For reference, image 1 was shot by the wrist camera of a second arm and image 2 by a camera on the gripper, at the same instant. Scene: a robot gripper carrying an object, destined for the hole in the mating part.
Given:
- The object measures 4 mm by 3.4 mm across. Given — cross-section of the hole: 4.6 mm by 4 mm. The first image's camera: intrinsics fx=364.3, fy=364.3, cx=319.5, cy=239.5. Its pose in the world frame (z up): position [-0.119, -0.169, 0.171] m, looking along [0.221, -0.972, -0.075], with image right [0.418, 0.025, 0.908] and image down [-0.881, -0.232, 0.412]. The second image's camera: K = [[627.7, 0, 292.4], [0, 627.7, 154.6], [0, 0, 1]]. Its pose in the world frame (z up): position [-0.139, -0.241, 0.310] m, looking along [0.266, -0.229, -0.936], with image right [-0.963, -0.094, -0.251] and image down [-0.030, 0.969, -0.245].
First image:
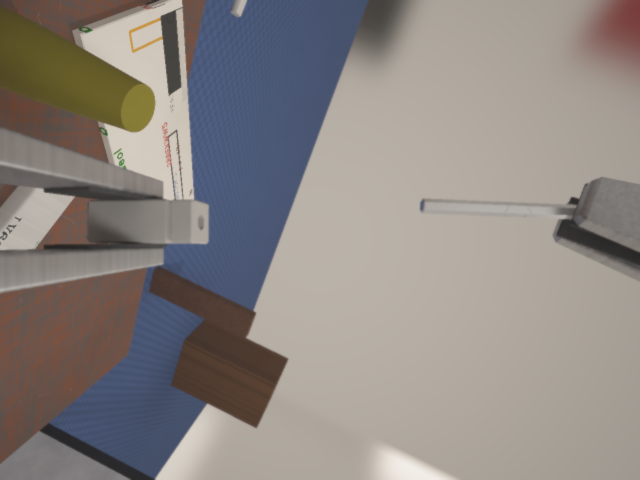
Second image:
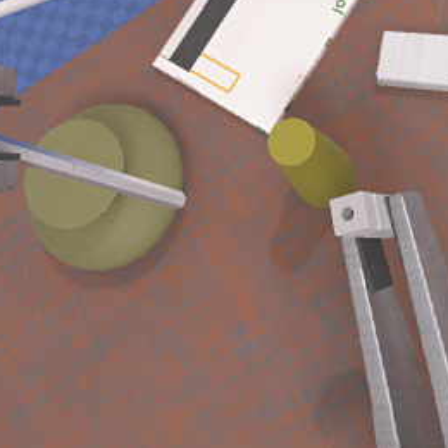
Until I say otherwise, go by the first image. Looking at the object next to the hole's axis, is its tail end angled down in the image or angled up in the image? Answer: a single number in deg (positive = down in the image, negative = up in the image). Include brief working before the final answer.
Leading end at [421, 205]
30 mm back along its center line: [531, 210]
If it were straight, that would be at [541, 205]
The difference has a component of 4.8 px down in the image
At about 3.82 px/mm, that's 4.8 / 3.82 = 1.3 mm
Its tail end leans asin(1.3 / 30) = 2° that way, so its leading end points up in the image
Final answer: +2

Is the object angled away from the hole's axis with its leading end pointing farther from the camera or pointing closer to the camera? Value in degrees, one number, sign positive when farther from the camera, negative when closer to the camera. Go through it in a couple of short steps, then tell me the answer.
If it were straight, the object would be seen about 100° from end-on
It's seen about 109° from end-on
Its tail end leans 109 - 100 = 9° farther from the camera, so its leading end points closer to the camera
Final answer: -9

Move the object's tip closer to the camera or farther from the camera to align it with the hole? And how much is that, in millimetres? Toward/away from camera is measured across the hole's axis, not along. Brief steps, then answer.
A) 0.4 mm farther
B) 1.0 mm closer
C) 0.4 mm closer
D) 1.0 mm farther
The first image: leading end at [421, 205], hole at [201, 222]
The second image: leading end at [180, 201], hole at [347, 213]
Let g be the gap along the axis, d the offset away from the first image's camera, and s the offset downward in the first image
s ≈ -4.3 mm
In the first image it looks 55.4 mm out along the axis: 0.92 g + 0.4 d + 0.01 s = 55.4
In the second image it looks 0.8 mm across the axis (down is positive): -0.92 d - 0.39 s = 0.8
Solving: g = 59.8 mm, d = 1.0 mm
Final answer: B

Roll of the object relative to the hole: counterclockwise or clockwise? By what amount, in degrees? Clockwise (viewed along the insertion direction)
Unclear from this view: probably between 12° clockwise and 18° counterclockwise. A closer look or another angle would help.

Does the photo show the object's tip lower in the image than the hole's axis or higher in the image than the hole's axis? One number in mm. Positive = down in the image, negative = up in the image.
-4.3

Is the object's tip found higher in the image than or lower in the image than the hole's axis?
Higher
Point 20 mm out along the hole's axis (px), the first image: [272, 222]
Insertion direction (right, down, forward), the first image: [-1.00, 0.00, 0.09]
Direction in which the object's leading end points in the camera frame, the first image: [-1.00, -0.03, -0.06]
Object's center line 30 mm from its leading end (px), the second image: [59, 164]
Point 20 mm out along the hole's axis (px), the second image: [306, 209]
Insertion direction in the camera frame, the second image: [0.62, 0.13, 0.78]
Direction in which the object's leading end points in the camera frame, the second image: [0.61, 0.28, 0.74]
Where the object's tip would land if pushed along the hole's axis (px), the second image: [335, 215]
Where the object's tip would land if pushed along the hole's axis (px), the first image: [202, 207]
